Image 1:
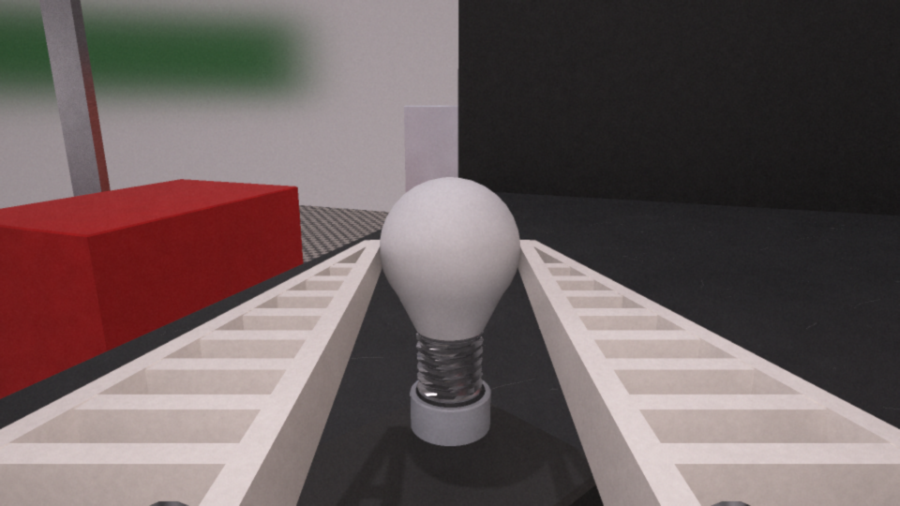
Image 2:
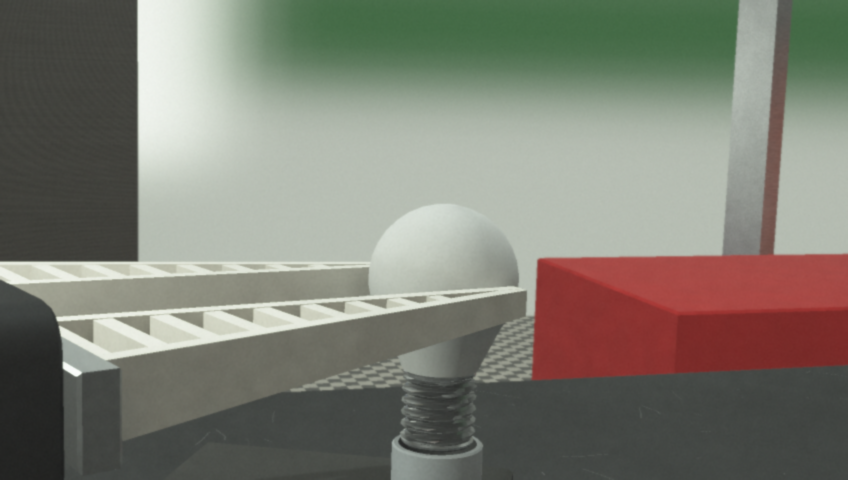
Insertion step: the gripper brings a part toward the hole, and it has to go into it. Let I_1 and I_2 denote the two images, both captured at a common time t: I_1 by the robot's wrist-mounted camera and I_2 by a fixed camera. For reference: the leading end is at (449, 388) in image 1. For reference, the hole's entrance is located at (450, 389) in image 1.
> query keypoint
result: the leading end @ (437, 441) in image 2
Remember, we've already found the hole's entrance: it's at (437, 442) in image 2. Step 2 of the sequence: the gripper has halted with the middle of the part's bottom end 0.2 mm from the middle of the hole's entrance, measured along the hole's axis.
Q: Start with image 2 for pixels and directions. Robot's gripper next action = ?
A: It's lined up and straight, so guide it straight in.
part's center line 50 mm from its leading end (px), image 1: (450, 194)
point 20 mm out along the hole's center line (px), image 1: (450, 316)
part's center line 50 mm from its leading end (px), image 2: (446, 221)
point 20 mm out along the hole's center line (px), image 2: (440, 356)
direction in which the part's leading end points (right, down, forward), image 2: [-0.04, 0.99, 0.13]
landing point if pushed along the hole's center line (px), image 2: (437, 442)
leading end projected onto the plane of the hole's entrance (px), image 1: (449, 389)

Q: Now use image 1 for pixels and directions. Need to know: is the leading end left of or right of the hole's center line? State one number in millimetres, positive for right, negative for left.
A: -0.2

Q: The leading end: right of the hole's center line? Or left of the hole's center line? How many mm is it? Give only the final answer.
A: left, 0.2 mm
